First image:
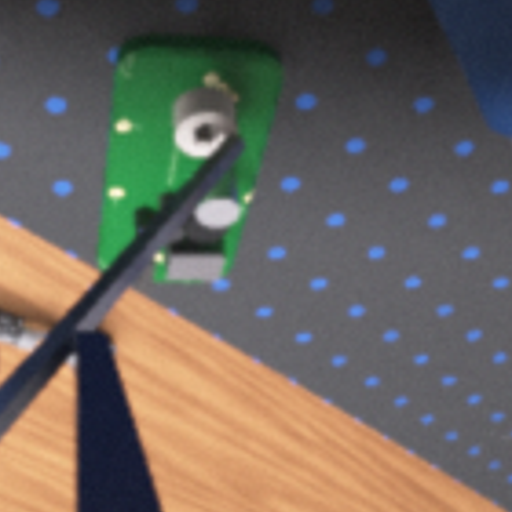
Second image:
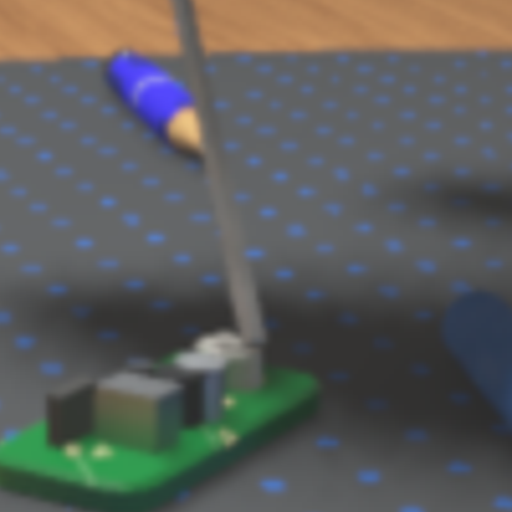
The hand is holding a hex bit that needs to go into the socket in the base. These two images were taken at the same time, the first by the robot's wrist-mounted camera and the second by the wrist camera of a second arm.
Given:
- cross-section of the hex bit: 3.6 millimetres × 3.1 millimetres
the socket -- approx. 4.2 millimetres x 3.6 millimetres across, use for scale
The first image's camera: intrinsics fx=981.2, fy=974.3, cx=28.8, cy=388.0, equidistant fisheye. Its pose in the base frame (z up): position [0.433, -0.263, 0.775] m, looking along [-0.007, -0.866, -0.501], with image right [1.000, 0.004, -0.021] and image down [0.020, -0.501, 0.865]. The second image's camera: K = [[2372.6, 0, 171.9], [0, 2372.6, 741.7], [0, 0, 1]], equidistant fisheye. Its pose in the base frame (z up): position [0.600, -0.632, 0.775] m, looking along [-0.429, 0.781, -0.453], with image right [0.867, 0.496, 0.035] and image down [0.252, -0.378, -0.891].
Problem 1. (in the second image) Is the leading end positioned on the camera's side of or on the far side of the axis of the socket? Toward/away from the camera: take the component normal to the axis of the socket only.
Camera's side
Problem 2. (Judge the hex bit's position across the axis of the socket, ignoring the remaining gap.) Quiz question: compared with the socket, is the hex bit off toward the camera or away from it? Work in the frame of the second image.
Toward it
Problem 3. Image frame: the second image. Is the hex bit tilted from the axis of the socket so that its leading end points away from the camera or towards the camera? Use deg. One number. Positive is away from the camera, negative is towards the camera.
-31
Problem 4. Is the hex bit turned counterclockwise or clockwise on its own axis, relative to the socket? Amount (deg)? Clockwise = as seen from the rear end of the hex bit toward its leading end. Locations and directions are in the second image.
Hard to tell from this view: probably between 36 degrees clockwise and 11 degrees counterclockwise. A closer look or another angle would help.
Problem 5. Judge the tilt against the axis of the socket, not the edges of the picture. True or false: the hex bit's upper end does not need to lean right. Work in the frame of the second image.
false
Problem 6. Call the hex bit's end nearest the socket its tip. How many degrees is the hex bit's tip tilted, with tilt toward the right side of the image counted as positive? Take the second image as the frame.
14°
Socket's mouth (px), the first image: (207, 135)
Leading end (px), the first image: (235, 143)
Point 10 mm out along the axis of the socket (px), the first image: (214, 188)
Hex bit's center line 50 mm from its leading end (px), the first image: (85, 314)
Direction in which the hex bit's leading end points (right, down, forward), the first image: [0.46, -0.54, 0.71]
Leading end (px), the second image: (254, 345)
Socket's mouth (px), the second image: (229, 345)
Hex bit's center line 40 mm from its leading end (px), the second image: (197, 73)
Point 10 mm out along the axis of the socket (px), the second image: (233, 275)
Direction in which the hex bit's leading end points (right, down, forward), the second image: [0.19, 0.98, -0.08]
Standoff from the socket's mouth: 0.9 mm
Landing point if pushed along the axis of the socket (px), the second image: (253, 351)
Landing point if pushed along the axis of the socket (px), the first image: (234, 138)
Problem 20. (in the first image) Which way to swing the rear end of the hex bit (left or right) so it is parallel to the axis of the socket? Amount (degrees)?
Right, 20 degrees
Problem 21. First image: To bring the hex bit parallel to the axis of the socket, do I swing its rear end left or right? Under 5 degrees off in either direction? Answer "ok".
Right
